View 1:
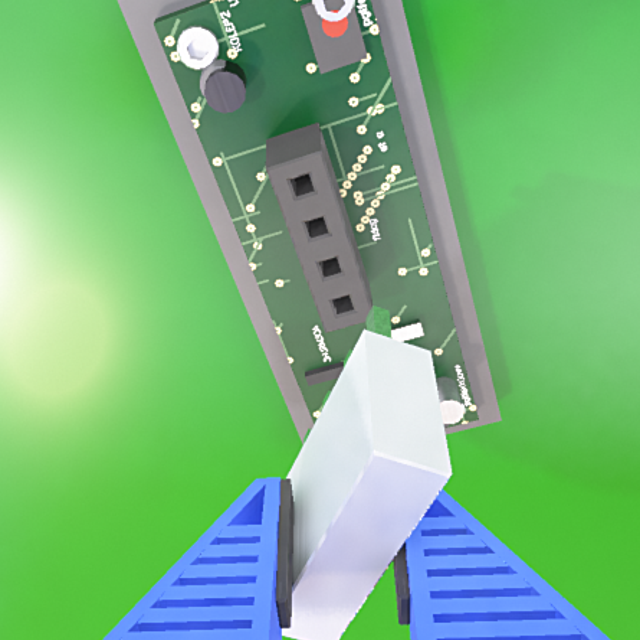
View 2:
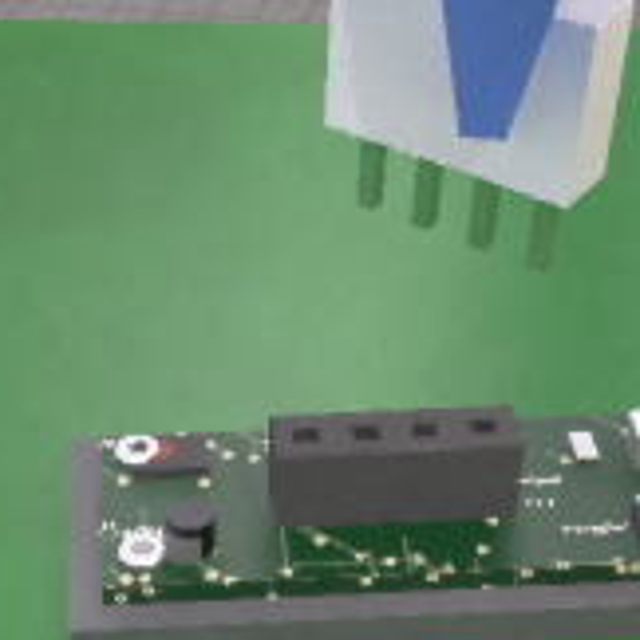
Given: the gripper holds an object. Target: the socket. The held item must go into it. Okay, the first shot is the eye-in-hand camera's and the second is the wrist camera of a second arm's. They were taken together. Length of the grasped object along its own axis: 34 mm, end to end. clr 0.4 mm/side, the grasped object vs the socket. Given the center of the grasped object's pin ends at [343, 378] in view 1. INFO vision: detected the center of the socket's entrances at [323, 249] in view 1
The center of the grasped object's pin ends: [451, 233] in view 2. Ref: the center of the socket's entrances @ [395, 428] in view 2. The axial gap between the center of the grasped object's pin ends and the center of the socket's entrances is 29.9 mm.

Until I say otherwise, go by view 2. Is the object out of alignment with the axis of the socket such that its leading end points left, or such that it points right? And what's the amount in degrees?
1.2 degrees left

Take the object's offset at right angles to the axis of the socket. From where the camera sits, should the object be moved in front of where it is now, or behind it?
in front

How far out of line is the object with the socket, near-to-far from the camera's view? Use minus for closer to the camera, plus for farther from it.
+0.9 mm

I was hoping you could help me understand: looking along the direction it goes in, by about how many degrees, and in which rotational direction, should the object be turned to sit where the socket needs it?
38.6° counterclockwise

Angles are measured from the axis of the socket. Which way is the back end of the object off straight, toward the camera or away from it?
Toward the camera, by 2.4°.

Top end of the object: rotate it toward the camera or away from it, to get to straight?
Away

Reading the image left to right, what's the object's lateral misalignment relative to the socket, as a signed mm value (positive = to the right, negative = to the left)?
+5.3 mm

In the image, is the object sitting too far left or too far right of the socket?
Right

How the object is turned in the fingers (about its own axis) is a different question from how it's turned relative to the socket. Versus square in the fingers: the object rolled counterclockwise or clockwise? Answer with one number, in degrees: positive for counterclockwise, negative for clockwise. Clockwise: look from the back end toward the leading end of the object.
-25.8
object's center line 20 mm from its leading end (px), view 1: [347, 475]
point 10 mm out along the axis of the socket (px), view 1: [326, 278]
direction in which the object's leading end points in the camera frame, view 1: [0.04, -0.61, 0.79]
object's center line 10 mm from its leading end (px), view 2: [459, 162]
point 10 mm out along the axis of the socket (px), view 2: [399, 367]
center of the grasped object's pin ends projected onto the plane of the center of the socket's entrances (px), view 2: [435, 427]
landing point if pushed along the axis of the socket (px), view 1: [332, 275]
